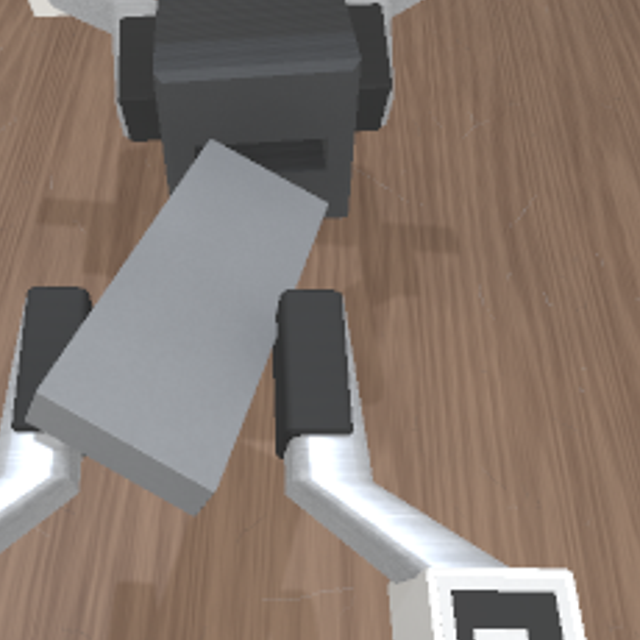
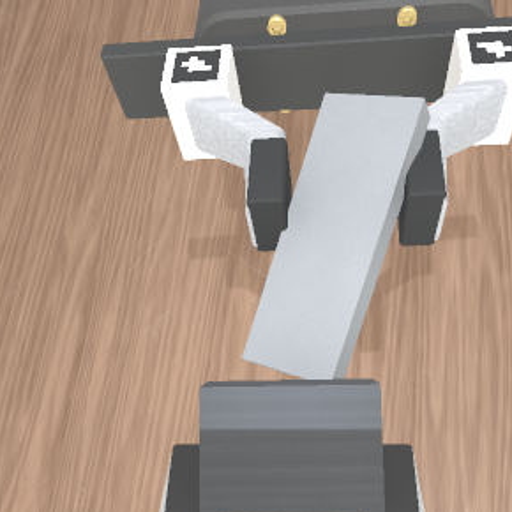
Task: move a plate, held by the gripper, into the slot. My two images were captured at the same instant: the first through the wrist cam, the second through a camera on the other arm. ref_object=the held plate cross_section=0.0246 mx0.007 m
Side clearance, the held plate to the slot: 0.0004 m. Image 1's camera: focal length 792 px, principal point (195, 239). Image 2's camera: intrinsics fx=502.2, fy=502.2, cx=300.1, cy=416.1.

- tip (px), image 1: (261, 184)
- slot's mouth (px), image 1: (260, 158)
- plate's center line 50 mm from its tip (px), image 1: (164, 367)
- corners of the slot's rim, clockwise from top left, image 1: (191, 146), (328, 138), (327, 170), (194, 178)
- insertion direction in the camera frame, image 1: [0.00, -0.71, 0.71]
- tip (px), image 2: (290, 374)
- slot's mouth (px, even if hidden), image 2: (290, 392)
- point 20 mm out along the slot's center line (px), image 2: (288, 310)
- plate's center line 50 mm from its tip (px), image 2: (355, 171)
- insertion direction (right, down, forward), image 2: [0.02, 1.00, -0.09]
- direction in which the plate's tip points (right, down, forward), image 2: [-0.31, 0.95, 0.07]
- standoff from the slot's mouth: 5 mm
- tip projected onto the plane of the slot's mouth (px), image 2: (290, 393)
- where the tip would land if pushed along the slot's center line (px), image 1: (260, 167)

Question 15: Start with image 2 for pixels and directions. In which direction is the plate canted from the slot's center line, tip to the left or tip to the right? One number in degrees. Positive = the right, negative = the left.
-18.8

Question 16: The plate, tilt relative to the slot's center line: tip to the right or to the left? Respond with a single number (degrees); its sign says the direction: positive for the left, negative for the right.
18.8

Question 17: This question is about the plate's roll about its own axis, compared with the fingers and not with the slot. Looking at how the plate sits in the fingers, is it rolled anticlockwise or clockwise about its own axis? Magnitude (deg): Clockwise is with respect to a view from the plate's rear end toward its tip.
clockwise, 21.7°

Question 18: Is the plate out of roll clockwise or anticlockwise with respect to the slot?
clockwise

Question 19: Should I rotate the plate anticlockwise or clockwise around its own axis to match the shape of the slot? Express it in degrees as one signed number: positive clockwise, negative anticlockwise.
-25.0

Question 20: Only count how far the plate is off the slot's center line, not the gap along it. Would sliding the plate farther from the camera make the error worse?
Yes

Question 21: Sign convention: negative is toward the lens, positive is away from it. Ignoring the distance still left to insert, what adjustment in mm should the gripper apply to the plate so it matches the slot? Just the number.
-2

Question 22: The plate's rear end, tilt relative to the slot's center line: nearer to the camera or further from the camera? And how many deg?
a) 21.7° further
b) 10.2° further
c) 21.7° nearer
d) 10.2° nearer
d

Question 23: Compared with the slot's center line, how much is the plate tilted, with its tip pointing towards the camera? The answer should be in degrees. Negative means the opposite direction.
-10.2

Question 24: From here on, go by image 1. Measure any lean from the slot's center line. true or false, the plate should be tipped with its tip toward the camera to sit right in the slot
true

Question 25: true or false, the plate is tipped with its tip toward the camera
false

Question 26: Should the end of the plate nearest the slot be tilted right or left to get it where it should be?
left
